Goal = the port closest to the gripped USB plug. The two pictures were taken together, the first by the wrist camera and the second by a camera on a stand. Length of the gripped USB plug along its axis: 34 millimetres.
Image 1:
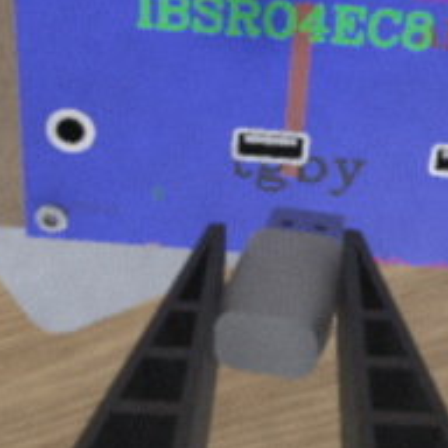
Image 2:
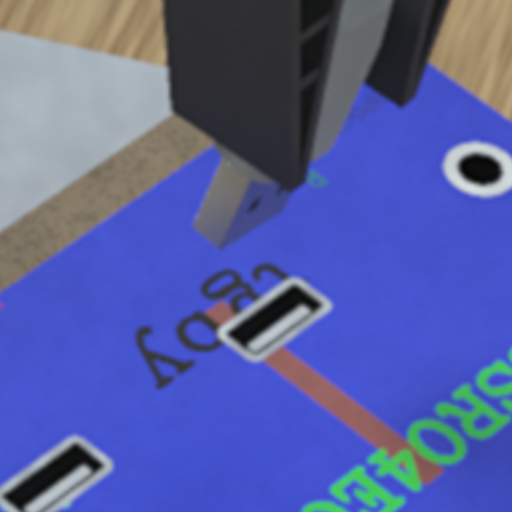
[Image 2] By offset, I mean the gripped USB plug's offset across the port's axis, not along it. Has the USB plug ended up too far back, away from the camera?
No
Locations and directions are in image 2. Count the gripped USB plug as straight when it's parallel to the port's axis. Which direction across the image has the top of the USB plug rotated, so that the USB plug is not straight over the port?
Right
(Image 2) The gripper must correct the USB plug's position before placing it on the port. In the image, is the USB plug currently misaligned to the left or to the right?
To the left
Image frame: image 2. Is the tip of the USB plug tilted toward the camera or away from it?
toward
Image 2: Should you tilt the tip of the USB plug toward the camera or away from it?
away
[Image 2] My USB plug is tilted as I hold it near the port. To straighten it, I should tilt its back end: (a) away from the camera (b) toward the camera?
b
